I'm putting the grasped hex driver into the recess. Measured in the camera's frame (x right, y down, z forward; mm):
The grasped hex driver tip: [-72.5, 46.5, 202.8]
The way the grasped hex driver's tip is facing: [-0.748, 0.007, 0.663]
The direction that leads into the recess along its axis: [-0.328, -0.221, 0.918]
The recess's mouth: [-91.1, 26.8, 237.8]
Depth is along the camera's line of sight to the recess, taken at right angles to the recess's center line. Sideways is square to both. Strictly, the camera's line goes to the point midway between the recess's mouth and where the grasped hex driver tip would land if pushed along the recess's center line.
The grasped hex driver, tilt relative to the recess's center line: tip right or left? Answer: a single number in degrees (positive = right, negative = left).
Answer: -28
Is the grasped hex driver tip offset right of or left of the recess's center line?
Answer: right
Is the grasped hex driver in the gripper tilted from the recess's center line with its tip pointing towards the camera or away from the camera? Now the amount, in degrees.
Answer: away, 14°
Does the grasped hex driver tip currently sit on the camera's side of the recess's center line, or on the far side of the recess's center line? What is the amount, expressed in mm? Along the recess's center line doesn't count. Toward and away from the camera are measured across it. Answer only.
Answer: far side, 10.3 mm
